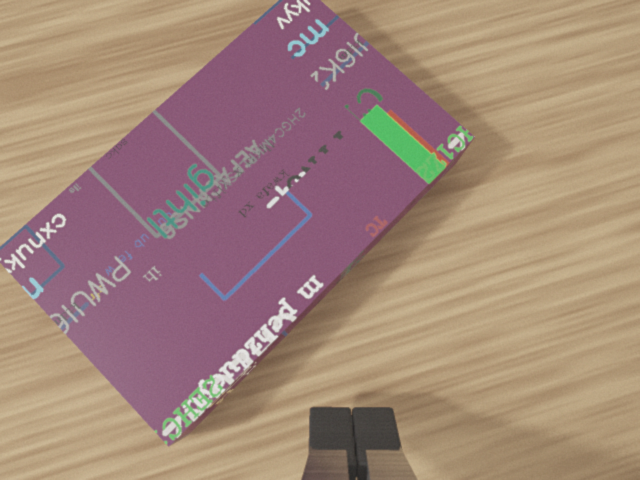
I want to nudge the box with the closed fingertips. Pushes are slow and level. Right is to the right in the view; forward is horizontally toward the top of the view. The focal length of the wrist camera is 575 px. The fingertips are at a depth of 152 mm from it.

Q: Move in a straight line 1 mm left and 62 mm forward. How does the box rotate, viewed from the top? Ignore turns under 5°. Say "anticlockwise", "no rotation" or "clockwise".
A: anticlockwise

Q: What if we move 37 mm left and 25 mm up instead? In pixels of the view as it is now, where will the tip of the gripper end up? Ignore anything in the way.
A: (190, 428)

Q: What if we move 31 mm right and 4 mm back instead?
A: (468, 434)

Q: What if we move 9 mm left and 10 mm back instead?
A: (318, 456)
